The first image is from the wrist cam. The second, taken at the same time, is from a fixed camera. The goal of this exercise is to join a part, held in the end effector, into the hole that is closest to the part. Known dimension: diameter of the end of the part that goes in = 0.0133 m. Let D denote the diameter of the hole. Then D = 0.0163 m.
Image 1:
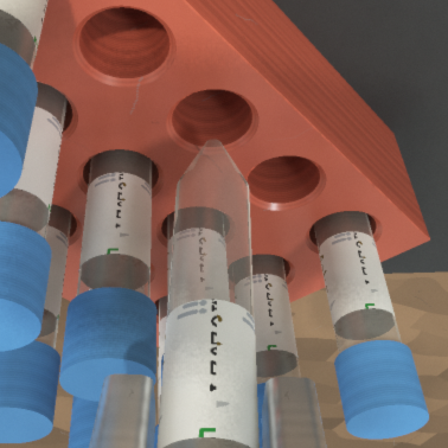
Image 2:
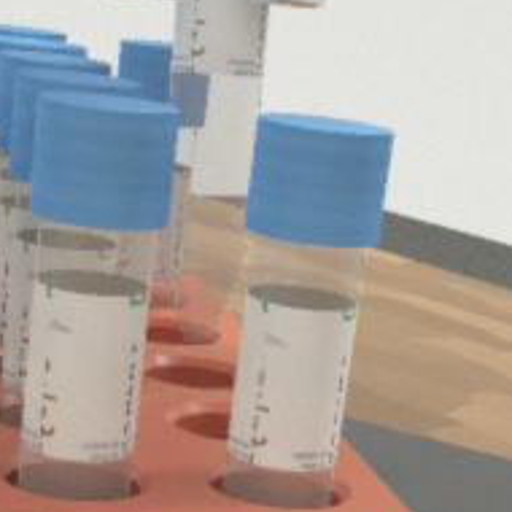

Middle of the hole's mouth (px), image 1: (212, 123)
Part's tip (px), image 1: (213, 145)
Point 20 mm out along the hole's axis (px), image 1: (218, 202)
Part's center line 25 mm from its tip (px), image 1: (211, 249)
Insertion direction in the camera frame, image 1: [-0.05, -0.68, 0.74]
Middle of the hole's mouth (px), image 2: (196, 372)
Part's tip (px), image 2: (196, 341)
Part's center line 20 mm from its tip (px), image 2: (206, 207)
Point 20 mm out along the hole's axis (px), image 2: (211, 242)
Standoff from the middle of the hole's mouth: 5.0 mm
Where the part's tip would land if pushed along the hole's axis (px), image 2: (192, 373)
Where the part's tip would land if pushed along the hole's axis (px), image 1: (212, 127)

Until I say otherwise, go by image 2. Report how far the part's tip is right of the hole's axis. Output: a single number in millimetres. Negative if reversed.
-0.5

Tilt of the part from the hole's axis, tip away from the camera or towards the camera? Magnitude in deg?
4 degrees towards

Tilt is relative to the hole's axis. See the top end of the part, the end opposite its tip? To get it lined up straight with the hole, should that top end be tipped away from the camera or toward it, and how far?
Toward the camera, 4 degrees.

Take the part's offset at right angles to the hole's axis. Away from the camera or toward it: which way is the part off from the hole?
toward

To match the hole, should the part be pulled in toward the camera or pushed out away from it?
Pushed out

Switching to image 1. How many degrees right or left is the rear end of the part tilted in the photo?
4° left.

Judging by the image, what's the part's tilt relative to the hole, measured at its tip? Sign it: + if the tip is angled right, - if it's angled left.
4°

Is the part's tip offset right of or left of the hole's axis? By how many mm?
0.1 mm left
